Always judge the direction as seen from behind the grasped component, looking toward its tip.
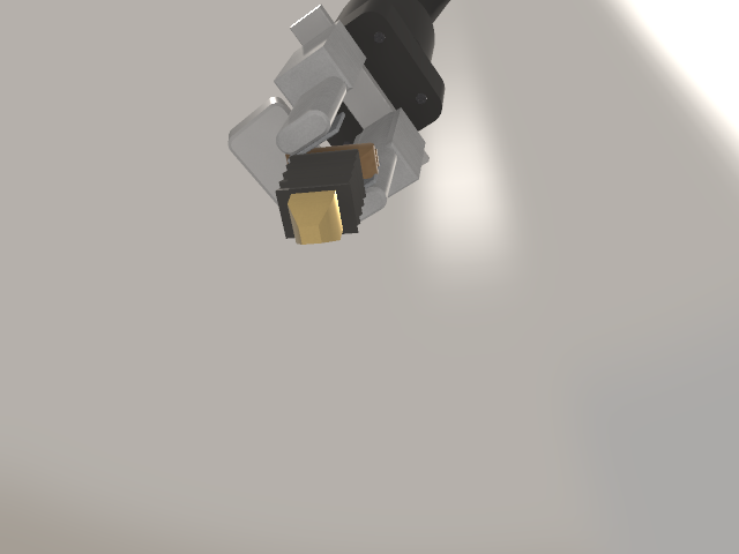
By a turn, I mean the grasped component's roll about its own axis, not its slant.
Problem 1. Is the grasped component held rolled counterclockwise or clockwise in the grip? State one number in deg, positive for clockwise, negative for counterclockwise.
-28
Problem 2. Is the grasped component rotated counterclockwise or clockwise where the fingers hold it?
counterclockwise
